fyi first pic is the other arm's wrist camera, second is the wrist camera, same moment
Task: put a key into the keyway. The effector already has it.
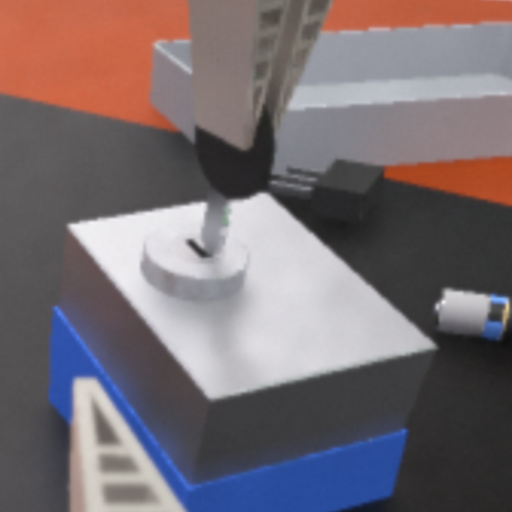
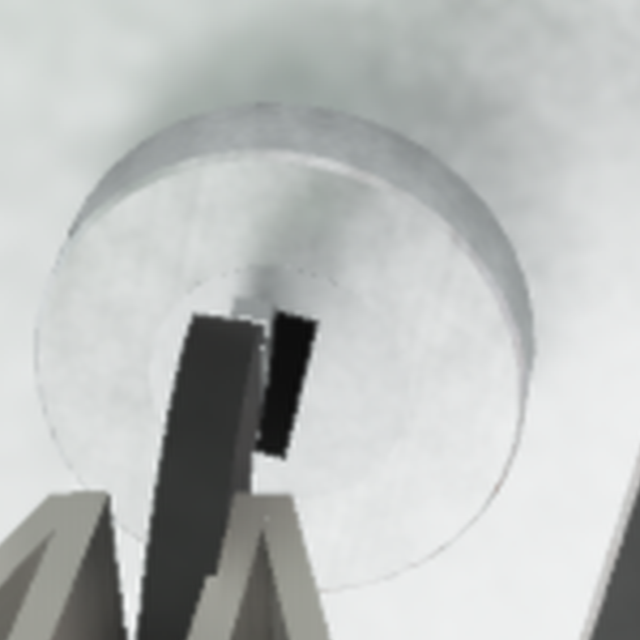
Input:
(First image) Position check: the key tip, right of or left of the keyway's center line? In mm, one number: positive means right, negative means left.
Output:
+3.8

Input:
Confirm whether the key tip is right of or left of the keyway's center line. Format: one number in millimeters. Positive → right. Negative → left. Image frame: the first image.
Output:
+3.8

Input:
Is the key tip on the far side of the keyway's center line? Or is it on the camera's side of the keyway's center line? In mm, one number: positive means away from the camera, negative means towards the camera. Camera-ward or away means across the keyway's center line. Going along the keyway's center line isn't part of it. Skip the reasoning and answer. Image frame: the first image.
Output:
-1.7

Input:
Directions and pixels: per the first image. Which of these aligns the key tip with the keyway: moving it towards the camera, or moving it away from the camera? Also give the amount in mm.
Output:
away, 1.7 mm

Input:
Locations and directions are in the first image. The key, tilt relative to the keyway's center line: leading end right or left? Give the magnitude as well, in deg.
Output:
right, 1 degree

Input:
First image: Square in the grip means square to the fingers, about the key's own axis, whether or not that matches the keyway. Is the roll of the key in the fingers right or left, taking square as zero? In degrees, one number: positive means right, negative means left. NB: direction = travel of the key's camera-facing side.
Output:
-10

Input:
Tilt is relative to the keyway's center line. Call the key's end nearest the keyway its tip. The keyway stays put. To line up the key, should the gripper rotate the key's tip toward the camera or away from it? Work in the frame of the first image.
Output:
Rotate the tip 3° toward the camera.

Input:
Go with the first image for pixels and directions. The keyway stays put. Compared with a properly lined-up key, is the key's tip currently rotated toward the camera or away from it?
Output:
The tip is rotated 3° away from the camera.

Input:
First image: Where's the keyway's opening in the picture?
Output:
(196, 248)

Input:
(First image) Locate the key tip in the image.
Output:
(211, 253)

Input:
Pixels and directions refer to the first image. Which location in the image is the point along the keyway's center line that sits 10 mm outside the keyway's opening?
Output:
(204, 214)

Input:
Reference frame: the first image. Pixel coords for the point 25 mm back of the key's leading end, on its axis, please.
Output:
(228, 166)

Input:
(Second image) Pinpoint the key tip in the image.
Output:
(254, 321)

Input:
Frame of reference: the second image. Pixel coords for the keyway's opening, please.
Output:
(280, 385)

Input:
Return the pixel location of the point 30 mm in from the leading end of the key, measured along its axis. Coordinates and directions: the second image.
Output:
(195, 594)

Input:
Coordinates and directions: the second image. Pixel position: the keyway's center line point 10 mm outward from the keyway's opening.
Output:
(254, 472)

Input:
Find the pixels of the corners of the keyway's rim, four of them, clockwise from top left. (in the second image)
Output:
(273, 308), (319, 320), (286, 460), (241, 448)

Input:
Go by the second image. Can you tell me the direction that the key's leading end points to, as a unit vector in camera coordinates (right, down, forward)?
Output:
[-0.04, -0.55, 0.83]

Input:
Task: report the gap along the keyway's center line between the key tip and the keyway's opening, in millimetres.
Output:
0.2 mm

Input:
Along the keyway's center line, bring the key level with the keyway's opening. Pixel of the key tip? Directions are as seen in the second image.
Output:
(255, 319)

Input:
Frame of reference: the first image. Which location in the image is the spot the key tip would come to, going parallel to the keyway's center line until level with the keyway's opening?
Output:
(211, 254)

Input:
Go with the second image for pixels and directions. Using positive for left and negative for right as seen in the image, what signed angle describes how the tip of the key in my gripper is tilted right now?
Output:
2°

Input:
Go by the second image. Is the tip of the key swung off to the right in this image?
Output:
No.
